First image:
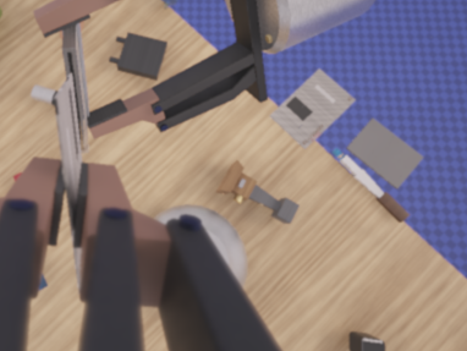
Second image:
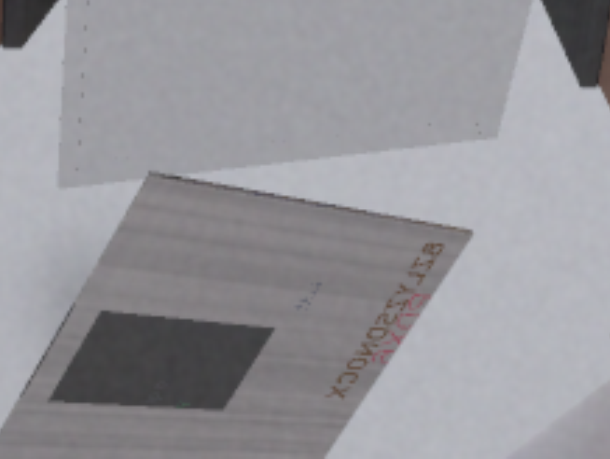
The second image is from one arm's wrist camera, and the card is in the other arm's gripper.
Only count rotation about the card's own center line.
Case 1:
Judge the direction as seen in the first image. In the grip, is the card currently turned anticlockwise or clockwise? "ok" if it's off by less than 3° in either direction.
Anticlockwise

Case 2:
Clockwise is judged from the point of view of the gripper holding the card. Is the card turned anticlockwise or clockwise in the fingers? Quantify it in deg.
Anticlockwise, 13°
